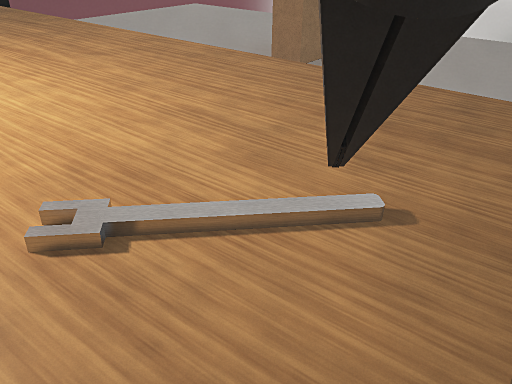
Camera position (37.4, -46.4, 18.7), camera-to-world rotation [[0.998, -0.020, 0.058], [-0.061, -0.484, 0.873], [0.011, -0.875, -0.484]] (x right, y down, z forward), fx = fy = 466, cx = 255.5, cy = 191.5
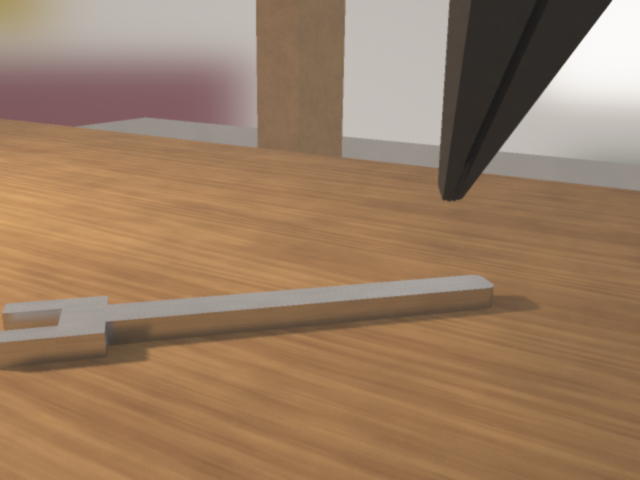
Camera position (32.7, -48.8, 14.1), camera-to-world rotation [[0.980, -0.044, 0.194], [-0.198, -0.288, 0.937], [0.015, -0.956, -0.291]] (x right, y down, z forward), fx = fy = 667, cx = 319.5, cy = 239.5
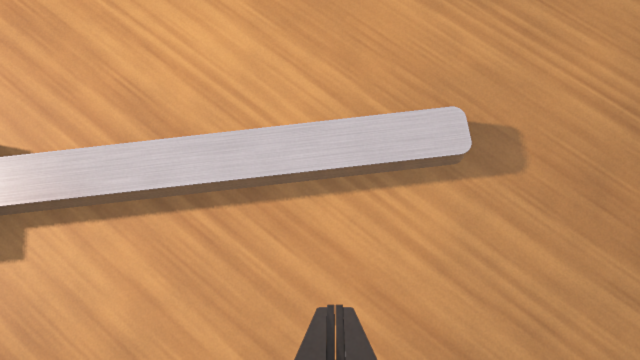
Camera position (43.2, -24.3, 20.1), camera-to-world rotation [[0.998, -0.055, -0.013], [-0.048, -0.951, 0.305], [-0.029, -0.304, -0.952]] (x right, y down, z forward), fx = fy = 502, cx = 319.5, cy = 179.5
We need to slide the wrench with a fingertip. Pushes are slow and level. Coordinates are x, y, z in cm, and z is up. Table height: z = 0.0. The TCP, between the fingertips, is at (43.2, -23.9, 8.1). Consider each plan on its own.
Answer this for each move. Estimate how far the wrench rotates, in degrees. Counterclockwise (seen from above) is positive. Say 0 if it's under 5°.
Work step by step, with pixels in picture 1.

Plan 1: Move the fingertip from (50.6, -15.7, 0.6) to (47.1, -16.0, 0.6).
Center of mass: (199, 216)
Path: (397, 201) to (354, 204)
Looking along the push, its line passes 0.2 cm right of the center of mass.
That leaves almost no lever to turn it.
Answer: 0

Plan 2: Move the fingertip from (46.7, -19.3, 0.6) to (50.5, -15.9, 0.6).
Center of mass: (199, 216)
Path: (360, 228) to (397, 202)
Looking along the push, its line passes 9.1 cm right of the center of mass.
The fingertip meets that side 52° from head-on, so it slides along it, and the force ends up near the center of mass.
Answer: 0

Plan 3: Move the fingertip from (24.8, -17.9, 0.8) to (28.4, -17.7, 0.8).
Center of mass: (199, 216)
Path: (48, 223) to (101, 220)
The line of the push goes through the center of mass.
That leaves almost no lever to turn it.
Answer: 0

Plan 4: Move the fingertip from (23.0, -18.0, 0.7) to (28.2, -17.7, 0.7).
Center of mass: (199, 216)
Path: (23, 225) to (99, 221)
The line of the push goes through the center of mass.
That leaves almost no lever to turn it.
Answer: 0

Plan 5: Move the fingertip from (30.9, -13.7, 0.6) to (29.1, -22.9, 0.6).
Center of mass: (199, 216)
Path: (146, 193) to (94, 266)
Looking along the push, its line passes 5.0 cm right of the center of mass.
Pushing on the right turns it counterclockwise.
Answer: 28
